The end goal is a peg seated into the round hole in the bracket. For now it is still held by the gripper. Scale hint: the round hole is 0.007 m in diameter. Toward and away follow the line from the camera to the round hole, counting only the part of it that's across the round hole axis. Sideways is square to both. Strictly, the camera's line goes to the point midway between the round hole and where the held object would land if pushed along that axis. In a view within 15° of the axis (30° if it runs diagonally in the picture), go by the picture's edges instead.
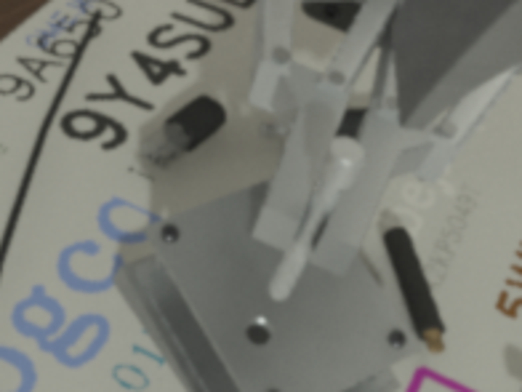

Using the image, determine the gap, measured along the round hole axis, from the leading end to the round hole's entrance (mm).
24.2 mm

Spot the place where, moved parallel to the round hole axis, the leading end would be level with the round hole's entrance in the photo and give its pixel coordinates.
(256, 334)

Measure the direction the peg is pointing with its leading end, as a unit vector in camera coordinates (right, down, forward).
[-0.18, 0.61, 0.78]

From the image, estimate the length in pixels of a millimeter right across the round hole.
3.6

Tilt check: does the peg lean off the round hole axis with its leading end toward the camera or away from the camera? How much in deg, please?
toward, 7 deg

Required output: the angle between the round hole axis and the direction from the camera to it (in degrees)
31 deg

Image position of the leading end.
(278, 291)

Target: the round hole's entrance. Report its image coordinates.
(259, 332)

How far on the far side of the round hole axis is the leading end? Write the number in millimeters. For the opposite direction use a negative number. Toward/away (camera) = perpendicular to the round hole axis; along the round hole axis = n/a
-1.2
